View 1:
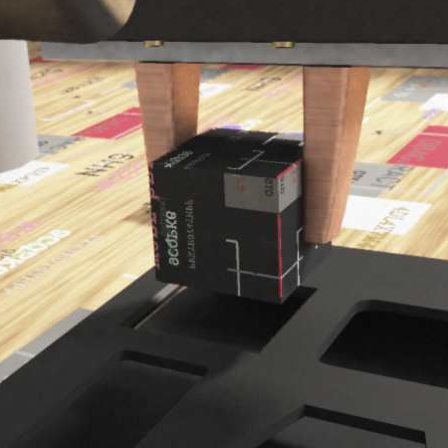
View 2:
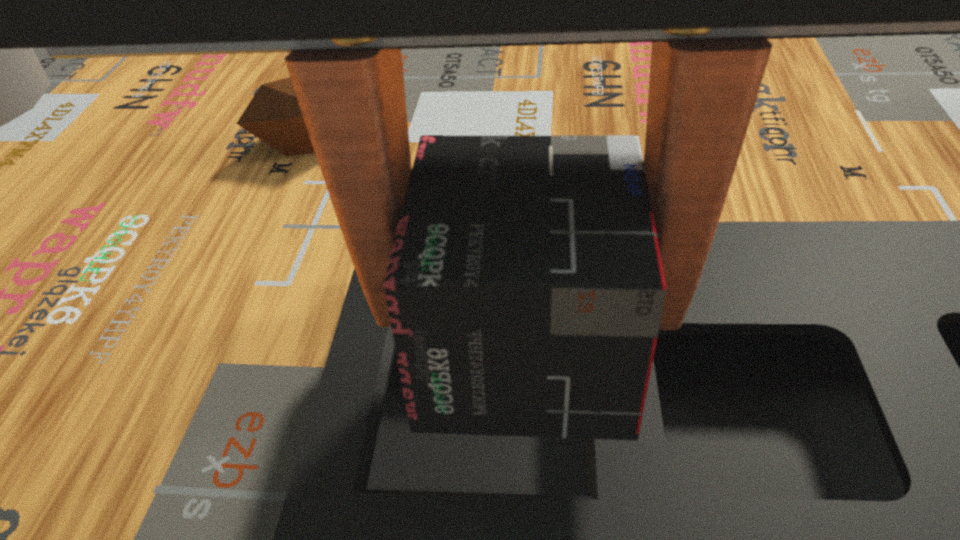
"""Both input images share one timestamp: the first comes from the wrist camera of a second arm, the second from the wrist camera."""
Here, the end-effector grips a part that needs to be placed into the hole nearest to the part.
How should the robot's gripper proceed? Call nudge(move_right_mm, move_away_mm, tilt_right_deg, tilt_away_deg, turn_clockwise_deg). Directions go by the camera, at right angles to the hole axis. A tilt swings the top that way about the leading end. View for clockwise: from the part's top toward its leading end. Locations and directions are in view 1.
nudge(-7.3, 4.4, -1, 1, 0)
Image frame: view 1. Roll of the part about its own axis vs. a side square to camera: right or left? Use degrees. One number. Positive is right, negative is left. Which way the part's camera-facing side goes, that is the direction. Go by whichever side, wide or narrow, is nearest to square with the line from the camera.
-25
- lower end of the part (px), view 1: [245, 267]
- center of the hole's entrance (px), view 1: [220, 306]
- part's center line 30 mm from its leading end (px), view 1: [241, 159]
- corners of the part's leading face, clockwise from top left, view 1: [158, 281], [215, 236], [329, 253], [280, 304]
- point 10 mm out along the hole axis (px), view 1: [218, 272]
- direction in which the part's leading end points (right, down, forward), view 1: [0.08, 0.95, 0.30]
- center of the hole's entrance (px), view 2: [481, 396]
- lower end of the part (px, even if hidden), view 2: [525, 352]
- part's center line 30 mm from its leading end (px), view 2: [525, 213]
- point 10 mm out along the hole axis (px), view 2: [477, 361]
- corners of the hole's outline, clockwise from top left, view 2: [397, 321], [579, 323], [588, 491], [362, 484]
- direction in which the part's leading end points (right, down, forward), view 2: [0.04, 0.74, 0.67]
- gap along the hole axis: 13.2 mm
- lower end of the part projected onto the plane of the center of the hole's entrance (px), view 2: [526, 399]
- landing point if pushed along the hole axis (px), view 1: [247, 312]
